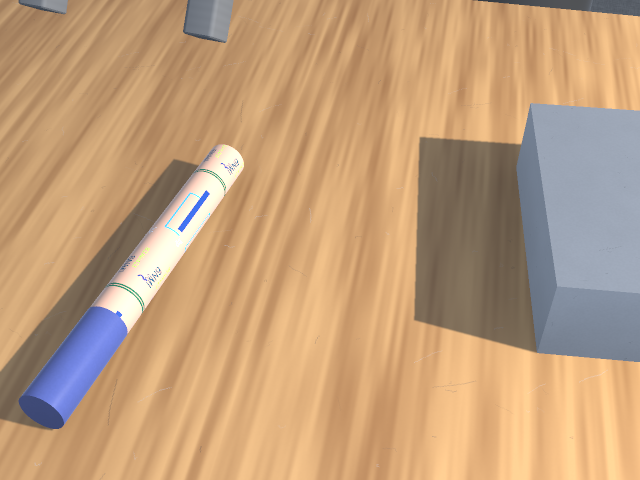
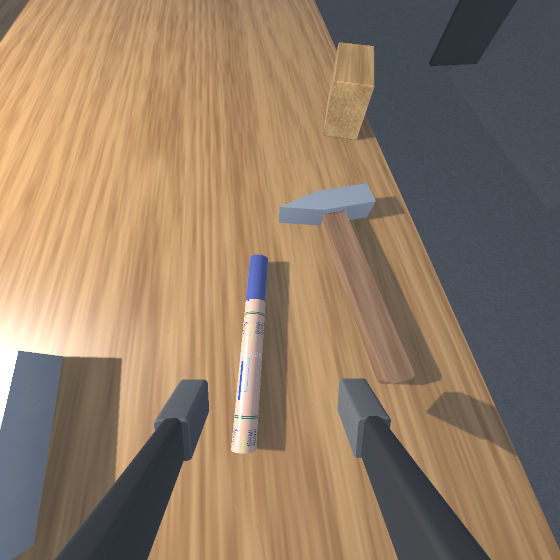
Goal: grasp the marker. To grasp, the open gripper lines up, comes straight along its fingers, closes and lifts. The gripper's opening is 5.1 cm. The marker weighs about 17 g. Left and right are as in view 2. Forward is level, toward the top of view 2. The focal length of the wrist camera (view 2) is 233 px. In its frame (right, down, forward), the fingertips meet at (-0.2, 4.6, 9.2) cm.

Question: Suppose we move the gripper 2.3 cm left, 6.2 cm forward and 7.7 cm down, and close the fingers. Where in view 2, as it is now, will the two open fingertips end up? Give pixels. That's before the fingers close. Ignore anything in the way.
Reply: (213, 304) and (277, 304)

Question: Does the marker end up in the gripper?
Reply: Yes

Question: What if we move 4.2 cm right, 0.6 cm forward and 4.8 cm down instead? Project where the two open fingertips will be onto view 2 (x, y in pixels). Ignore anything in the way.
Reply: (301, 380) and (386, 380)

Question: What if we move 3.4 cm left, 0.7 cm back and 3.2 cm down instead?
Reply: (156, 409) and (257, 408)

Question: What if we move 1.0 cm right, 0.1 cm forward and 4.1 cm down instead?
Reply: (245, 391) and (336, 390)

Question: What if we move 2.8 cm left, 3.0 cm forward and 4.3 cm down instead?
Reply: (186, 338) and (270, 338)
